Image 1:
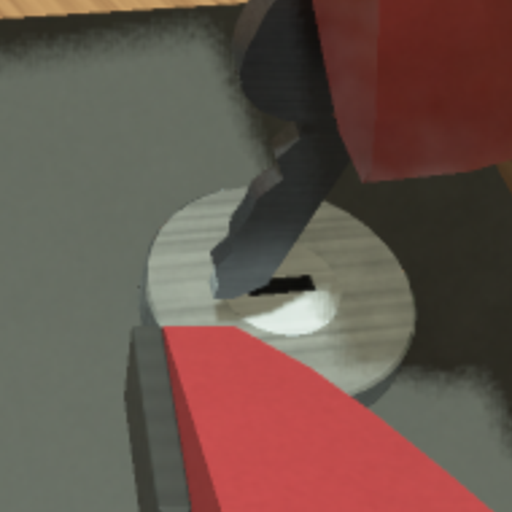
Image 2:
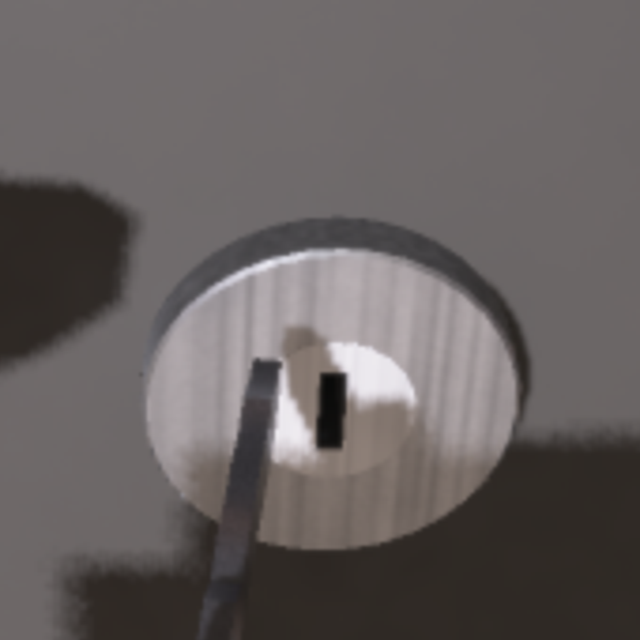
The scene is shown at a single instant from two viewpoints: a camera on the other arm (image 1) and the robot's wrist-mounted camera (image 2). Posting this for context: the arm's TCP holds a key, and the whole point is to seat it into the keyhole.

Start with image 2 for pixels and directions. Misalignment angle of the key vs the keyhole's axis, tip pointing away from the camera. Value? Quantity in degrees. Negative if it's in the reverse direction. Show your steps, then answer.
If it were straight, the key would be seen about 37° from end-on
It's seen about 43° from end-on
Its back end leans 43 - 37 = 6° away from the camera, so its tip points towards the camera
Answer: -6
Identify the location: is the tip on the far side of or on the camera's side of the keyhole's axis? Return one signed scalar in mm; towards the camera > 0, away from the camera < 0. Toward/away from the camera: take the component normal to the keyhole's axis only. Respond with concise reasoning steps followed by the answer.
Image 2: tip at (267, 370), keyhole at (331, 411)
Image 1: tip at (221, 290), keyhole at (279, 285)
Let g be the gap along the axis, d the offset away from image 2's camera, and s the offset to the right in image 2
s ≈ -4.8 mm
In image 2 it looks -3.5 mm out along the axis: 0.61 g + 0.79 d + 0.02 s = -3.5
In image 1 it looks -5.7 mm across the axis (right is positive): 0.81 d - 0.59 s = -5.7
Solving: g = 8.1 mm, d = -10.5 mm
Answer: +10.5
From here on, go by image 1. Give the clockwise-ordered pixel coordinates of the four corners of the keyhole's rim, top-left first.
(243, 280), (310, 274), (316, 290), (248, 297)
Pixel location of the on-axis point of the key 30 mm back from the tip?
(325, 126)
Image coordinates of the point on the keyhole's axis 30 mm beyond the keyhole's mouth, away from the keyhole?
(337, 99)
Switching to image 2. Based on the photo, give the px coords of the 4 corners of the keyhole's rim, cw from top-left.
(319, 371), (348, 372), (342, 449), (315, 449)
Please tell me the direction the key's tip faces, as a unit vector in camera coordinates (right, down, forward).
[0.14, -0.69, 0.71]
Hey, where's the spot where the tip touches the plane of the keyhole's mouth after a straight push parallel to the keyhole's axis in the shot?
(263, 310)
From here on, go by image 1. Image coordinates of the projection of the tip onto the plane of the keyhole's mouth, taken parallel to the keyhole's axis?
(209, 335)
